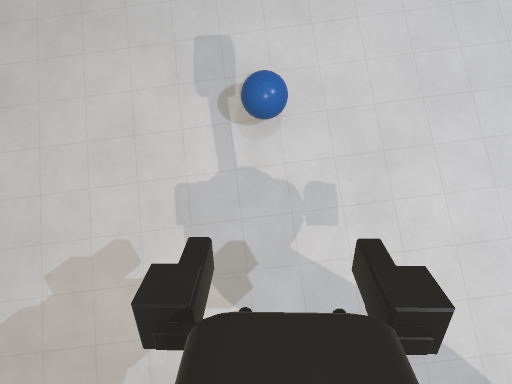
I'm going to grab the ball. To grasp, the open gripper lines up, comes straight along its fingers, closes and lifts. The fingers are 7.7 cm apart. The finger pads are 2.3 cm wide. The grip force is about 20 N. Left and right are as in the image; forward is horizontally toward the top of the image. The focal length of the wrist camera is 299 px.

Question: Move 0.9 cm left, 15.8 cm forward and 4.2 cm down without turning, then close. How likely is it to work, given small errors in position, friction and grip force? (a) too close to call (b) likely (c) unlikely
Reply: c

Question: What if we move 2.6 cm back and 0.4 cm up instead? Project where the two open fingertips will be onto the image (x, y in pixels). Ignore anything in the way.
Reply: (211, 303) and (358, 305)
